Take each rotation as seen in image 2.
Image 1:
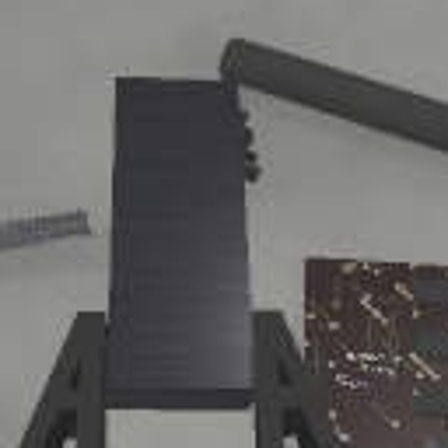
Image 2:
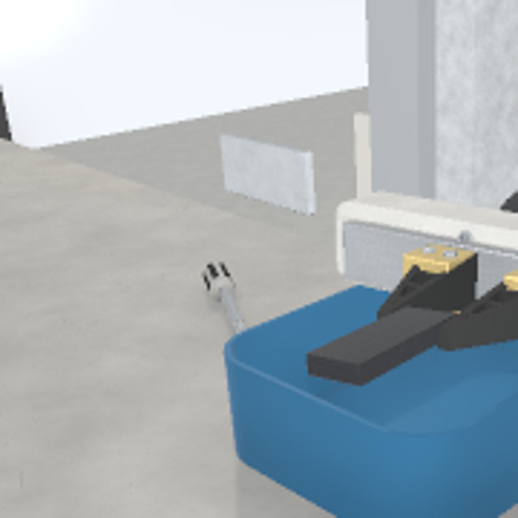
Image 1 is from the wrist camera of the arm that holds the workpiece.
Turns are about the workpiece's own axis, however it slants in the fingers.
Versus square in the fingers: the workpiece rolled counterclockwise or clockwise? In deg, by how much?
counterclockwise, 5 deg
